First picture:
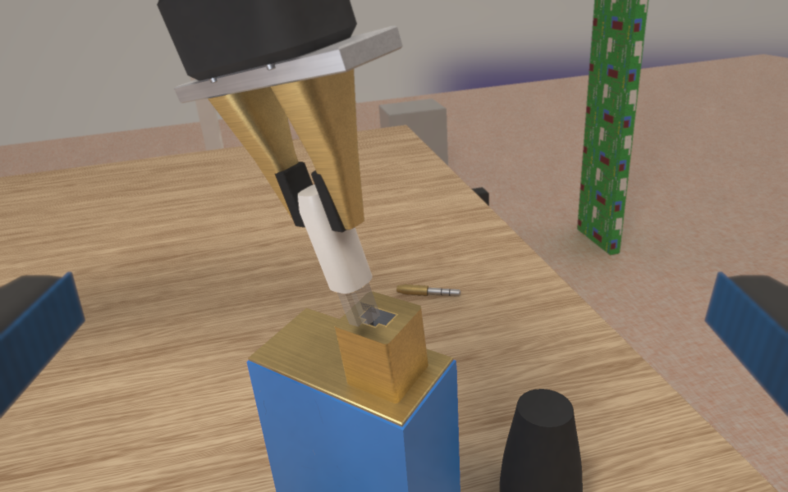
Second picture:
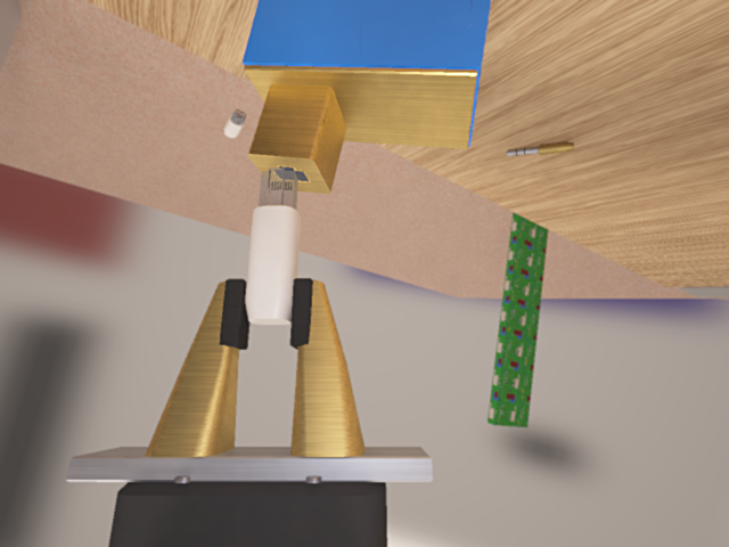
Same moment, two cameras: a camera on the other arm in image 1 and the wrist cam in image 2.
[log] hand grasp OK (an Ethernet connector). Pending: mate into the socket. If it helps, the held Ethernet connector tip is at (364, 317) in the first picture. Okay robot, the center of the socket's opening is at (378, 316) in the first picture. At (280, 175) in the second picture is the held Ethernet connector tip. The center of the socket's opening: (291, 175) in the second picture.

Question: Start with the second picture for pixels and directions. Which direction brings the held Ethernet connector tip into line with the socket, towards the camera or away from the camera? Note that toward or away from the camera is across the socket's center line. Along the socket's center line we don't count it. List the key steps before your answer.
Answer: The second picture: tip at (280, 175), socket at (291, 175)
The first picture: tip at (364, 317), socket at (378, 316)
Let g be the gap along the axis, d the offset away from the second picture's camera, and s the offset to the right in the second picture
s ≈ -3.8 mm
In the second picture it looks 1.4 mm out along the axis: 0.9 g + 0.44 d + 0.01 s = 1.4
In the first picture it looks -5.2 mm across the axis (right is positive): 0.94 d - 0.35 s = -5.2
Solving: g = 5.0 mm, d = -6.9 mm
Answer: away
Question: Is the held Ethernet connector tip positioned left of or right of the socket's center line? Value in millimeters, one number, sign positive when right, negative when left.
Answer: -3.8
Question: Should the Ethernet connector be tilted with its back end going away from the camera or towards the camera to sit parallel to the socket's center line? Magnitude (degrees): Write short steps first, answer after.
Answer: If it were straight, the Ethernet connector would be seen about 64° from end-on
It's seen about 59° from end-on
Its back end leans 64 - 59 = 5° towards the camera, so its tip points away from the camera
Answer: away, 5°
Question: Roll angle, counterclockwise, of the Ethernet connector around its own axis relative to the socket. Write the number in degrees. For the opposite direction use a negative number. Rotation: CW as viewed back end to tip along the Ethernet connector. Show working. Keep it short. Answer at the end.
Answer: Across its tip, its midline runs from (264, 175) to (296, 175)
Matched to the socket, that would run from (264, 177) to (295, 174)
So it's rolled about 9° clockwise
Answer: -9
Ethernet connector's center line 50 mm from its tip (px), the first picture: (318, 195)
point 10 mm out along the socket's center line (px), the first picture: (374, 295)
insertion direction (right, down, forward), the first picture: [0.12, 0.85, 0.50]
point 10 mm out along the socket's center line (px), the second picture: (284, 198)
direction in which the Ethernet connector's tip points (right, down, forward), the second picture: [0.00, -0.95, 0.30]
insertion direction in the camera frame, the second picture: [0.20, -0.95, 0.26]
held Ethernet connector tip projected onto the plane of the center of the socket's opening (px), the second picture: (283, 163)
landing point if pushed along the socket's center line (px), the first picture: (366, 327)
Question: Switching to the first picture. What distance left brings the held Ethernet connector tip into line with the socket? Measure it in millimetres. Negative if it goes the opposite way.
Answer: -5.2
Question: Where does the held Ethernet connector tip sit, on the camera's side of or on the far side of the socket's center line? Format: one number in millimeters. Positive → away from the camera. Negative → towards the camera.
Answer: -5.9
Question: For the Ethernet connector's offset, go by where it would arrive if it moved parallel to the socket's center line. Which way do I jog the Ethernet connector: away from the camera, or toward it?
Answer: away
